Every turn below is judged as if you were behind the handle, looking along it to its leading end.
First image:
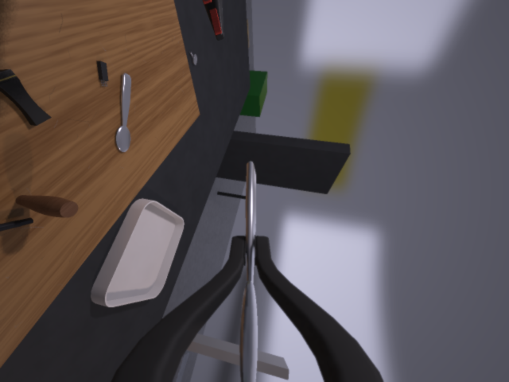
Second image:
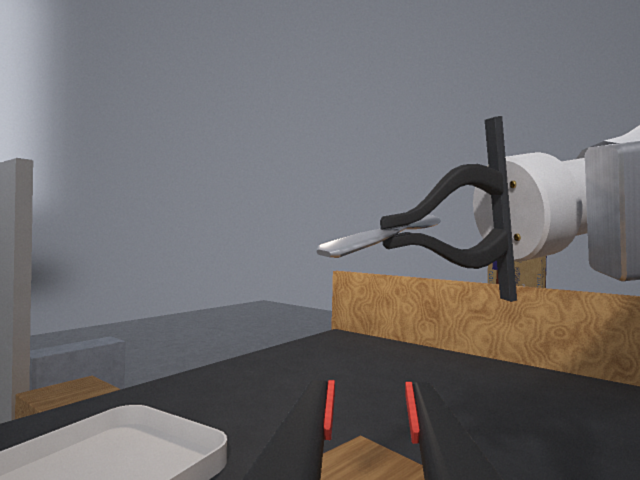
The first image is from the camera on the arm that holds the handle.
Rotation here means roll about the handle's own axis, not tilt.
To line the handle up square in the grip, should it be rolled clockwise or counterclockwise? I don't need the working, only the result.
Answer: Clockwise
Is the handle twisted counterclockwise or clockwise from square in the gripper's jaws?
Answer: Counterclockwise
